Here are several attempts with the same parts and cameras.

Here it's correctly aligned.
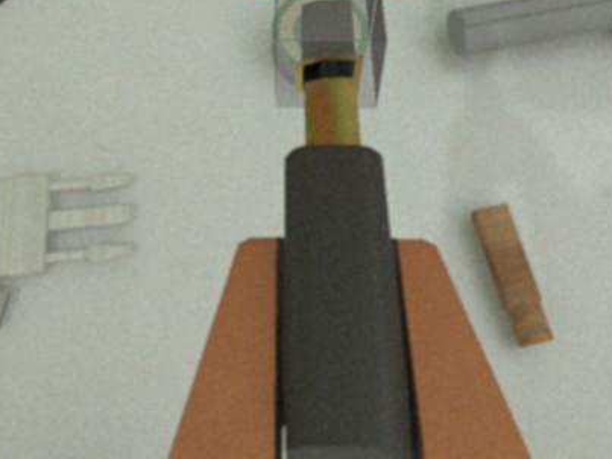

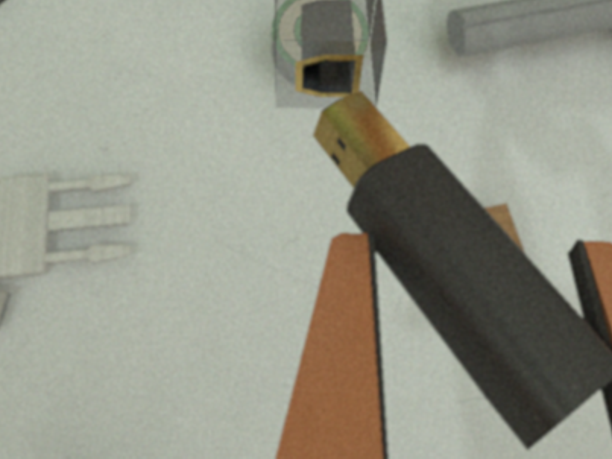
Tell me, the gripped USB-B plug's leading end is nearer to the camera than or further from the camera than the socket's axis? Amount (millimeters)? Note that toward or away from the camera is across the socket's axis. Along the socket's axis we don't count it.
further, 3.4 mm

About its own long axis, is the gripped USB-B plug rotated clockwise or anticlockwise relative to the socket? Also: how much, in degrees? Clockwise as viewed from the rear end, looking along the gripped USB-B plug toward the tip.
clockwise, 13 degrees
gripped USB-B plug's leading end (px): (335, 114)
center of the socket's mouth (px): (328, 76)
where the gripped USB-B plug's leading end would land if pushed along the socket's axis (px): (333, 89)
